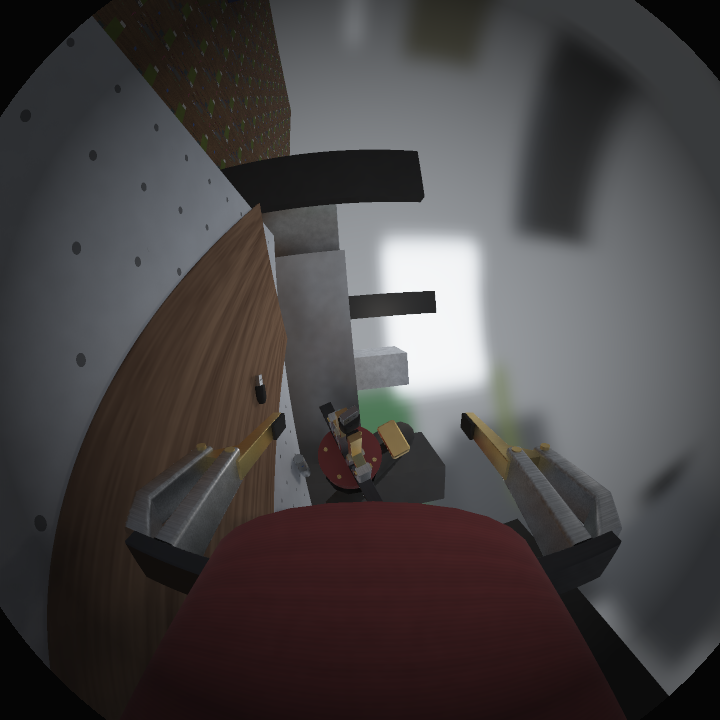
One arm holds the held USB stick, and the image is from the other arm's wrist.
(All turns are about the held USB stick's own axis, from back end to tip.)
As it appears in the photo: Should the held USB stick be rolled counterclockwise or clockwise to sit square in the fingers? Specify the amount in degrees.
clockwise, 10°
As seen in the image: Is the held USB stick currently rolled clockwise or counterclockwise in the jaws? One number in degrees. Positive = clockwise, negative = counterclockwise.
-10
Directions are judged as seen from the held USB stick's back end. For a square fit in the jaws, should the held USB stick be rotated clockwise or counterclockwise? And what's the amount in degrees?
counterclockwise, 10°
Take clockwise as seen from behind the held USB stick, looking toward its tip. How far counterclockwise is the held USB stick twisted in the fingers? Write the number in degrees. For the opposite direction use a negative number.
-10
